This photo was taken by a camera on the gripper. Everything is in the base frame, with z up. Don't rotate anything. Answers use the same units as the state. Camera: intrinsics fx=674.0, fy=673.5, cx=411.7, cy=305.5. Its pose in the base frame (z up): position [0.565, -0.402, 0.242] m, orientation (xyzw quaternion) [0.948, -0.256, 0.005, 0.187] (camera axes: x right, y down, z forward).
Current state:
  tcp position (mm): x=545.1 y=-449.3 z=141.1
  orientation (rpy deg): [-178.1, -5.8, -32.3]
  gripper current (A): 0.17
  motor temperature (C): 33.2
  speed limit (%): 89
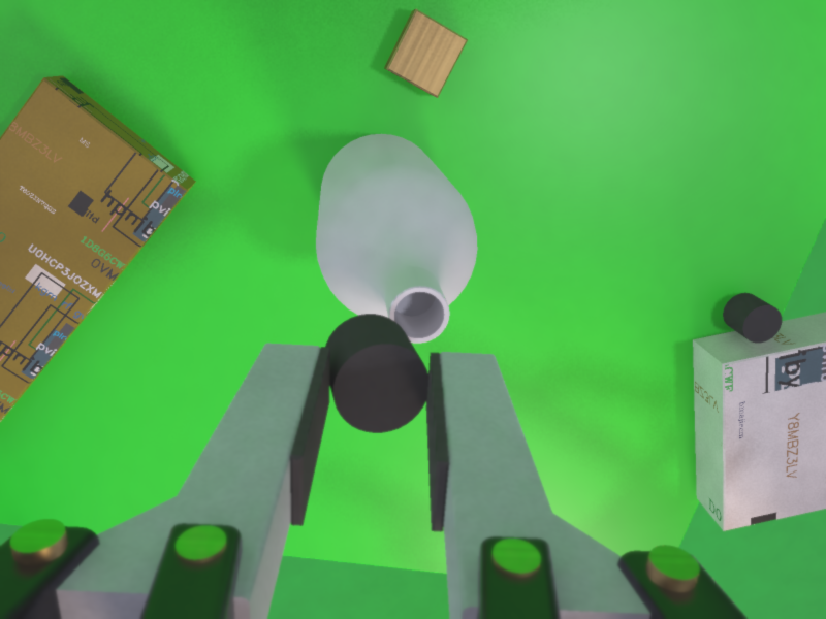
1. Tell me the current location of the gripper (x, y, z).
x=545.1 y=-449.3 z=141.1
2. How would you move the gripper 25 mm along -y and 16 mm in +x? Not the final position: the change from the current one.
x=16.0 y=-25.0 z=0.0
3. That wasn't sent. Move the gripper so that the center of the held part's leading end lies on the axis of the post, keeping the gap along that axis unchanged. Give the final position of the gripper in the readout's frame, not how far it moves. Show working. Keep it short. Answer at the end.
Now at x=545.1 y=-449.3 z=141.1
Move by x=10.8 y=-2.9 z=0.0
x: 545.1 + 10.8 = 555.9
y: -449.3 - 2.9 = -452.2
z: 141.1 + 0.0 = 141.1
Answer: x=555.9 y=-452.2 z=141.1
